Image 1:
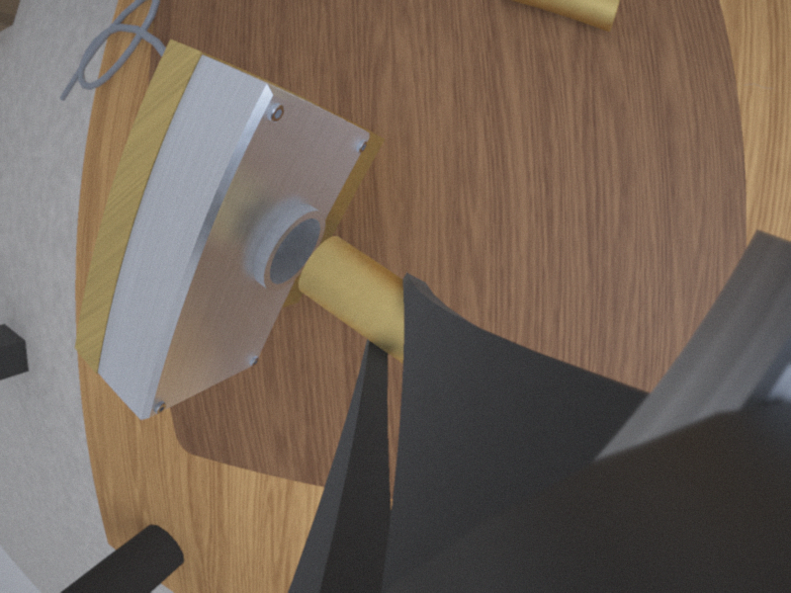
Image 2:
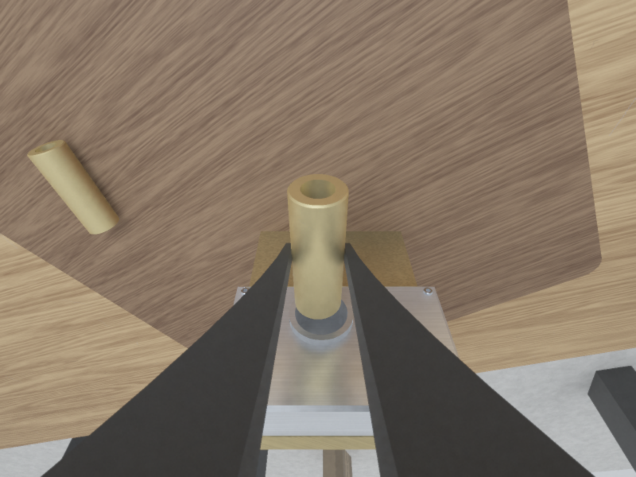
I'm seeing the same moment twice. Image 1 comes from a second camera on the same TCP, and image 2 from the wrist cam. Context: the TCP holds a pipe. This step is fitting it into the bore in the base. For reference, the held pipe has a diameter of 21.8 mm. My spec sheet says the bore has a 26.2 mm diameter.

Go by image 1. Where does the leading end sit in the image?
[320, 264]

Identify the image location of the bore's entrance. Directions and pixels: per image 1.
[295, 251]

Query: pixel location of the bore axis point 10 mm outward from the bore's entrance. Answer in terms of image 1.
[318, 267]

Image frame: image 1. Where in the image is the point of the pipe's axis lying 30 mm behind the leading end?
[394, 315]

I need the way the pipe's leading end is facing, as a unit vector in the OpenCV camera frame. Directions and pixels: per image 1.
[-0.82, -0.55, 0.18]

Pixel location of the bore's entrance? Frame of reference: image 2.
[321, 311]

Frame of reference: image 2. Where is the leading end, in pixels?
[318, 300]

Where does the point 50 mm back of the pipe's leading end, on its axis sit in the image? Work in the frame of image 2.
[317, 215]

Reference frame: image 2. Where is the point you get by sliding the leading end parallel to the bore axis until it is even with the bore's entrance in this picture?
[318, 313]

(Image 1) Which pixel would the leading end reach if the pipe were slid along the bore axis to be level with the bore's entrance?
[296, 247]

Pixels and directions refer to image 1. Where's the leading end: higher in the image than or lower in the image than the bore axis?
higher

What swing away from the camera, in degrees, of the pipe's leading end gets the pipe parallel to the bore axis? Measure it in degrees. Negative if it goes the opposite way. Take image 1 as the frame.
-1

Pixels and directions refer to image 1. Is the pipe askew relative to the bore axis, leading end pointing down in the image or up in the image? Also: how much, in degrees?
0°

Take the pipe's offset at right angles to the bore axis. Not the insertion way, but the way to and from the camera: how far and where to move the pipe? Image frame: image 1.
2 mm farther from the camera

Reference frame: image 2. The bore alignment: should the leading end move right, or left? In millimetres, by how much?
right, 2 mm

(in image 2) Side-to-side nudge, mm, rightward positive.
2 mm
